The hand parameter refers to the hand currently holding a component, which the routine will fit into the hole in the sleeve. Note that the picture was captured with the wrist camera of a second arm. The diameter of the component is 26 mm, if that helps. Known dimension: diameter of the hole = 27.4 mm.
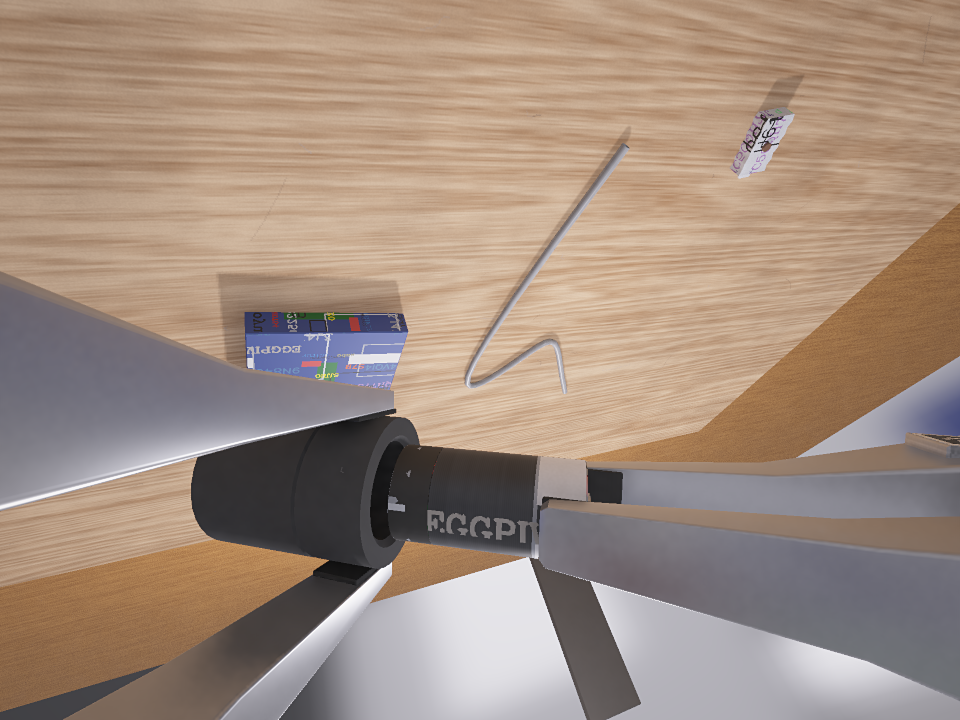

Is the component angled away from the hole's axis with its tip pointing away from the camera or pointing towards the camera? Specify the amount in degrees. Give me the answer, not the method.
3 degrees towards
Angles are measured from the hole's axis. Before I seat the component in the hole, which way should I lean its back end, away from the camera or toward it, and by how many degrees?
Toward the camera, by 3 degrees.
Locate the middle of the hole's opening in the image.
[395, 489]
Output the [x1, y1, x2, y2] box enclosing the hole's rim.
[373, 441, 413, 541]
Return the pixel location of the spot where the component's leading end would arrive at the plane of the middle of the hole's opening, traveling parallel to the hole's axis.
[394, 489]
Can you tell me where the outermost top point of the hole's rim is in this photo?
[403, 441]
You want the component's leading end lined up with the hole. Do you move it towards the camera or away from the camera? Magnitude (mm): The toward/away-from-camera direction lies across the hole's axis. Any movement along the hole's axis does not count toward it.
0.4 mm away
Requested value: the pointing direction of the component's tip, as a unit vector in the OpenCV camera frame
[-0.98, -0.05, 0.20]
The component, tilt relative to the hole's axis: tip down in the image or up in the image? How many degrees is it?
1 degree down
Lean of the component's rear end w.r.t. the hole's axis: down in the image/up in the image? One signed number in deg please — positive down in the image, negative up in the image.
-1
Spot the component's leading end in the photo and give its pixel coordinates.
[403, 490]
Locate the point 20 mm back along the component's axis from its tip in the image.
[472, 498]
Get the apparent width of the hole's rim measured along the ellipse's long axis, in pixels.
100
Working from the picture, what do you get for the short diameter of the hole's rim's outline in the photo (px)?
37
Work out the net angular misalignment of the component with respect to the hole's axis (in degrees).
3
